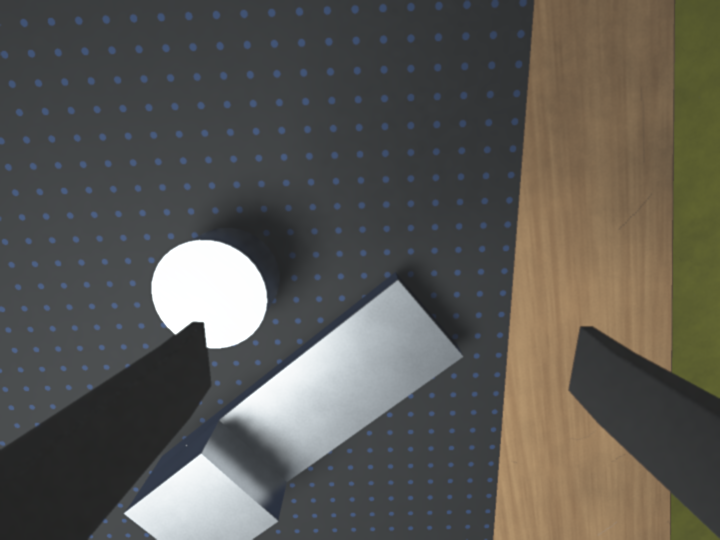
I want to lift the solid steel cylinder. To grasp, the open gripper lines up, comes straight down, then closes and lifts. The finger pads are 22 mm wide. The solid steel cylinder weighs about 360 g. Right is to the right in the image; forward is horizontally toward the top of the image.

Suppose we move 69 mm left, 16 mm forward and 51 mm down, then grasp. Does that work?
Yes

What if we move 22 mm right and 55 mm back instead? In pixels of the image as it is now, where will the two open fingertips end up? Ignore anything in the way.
(290, 499) and (614, 503)

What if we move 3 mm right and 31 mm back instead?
(227, 441) and (567, 446)

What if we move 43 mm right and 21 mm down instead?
(353, 325) and (664, 329)

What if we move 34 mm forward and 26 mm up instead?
(146, 271) and (657, 278)
